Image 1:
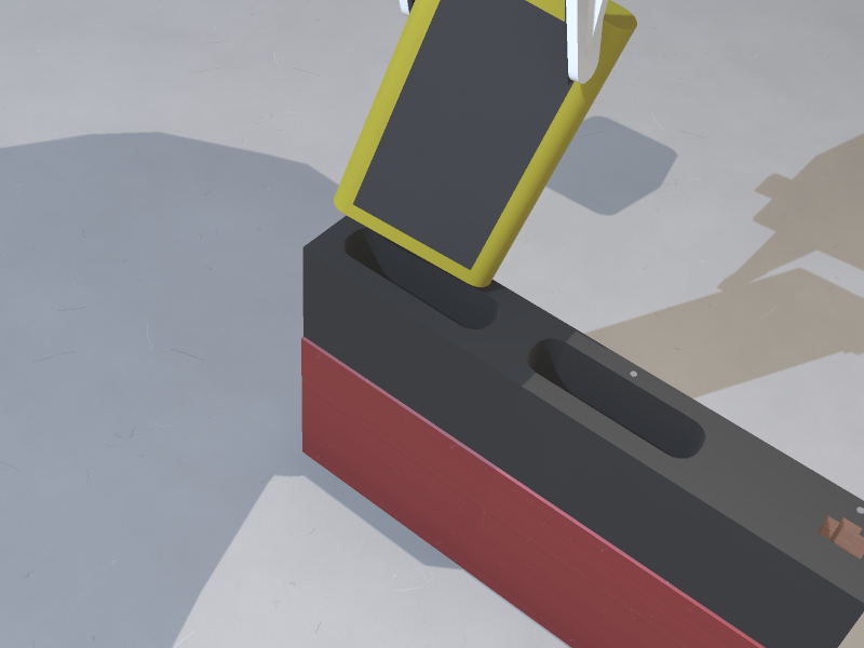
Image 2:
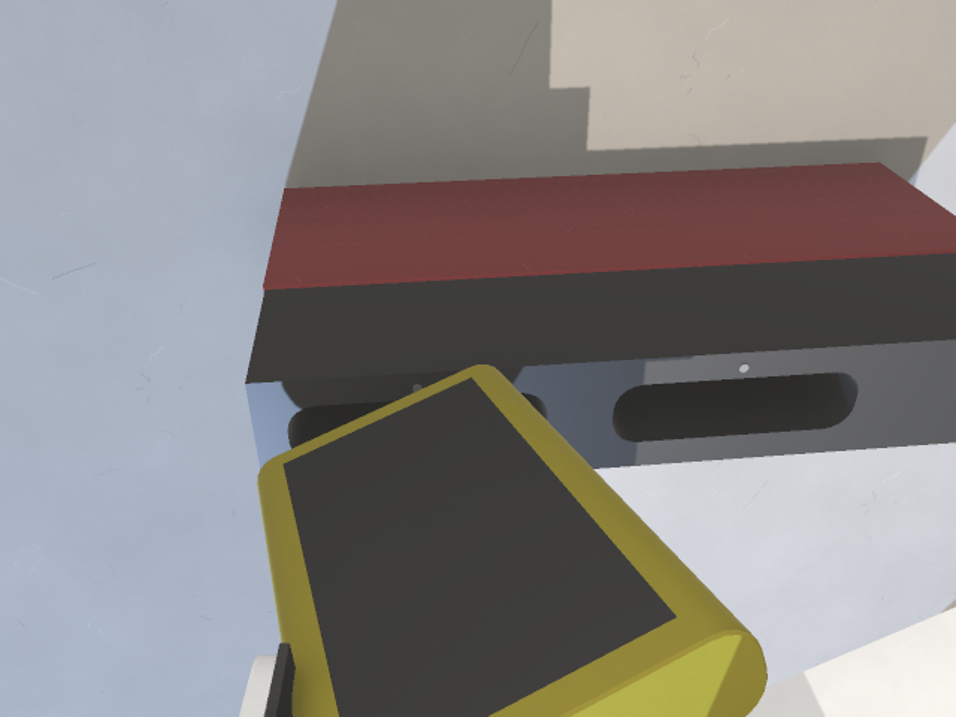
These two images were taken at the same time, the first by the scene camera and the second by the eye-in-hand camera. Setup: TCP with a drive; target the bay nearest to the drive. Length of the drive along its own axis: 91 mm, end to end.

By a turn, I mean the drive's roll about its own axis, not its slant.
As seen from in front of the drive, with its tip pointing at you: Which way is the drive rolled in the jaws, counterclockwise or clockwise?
clockwise
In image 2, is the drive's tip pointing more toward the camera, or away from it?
away
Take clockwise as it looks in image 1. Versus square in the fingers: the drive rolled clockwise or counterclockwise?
counterclockwise
